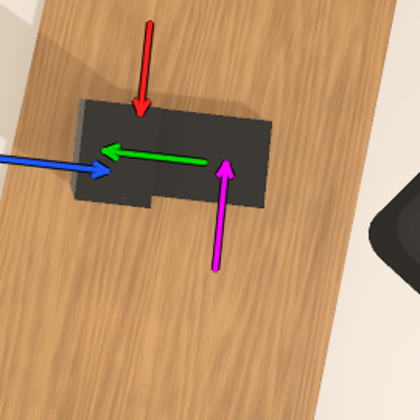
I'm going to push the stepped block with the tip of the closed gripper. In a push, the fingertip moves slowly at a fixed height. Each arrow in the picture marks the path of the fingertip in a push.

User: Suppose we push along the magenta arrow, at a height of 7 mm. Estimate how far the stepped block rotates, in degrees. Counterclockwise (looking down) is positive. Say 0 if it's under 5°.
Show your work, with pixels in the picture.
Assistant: The push goes from (215, 269) to (226, 163).
In the picture, it goes mostly up.
The center of mass is at (135, 151). Projected to the push's height, it's at (131, 148).
The push's line passes right of the center of mass.
Pushing up, right of the center of mass, turns it counterclockwise.
Answer: 25
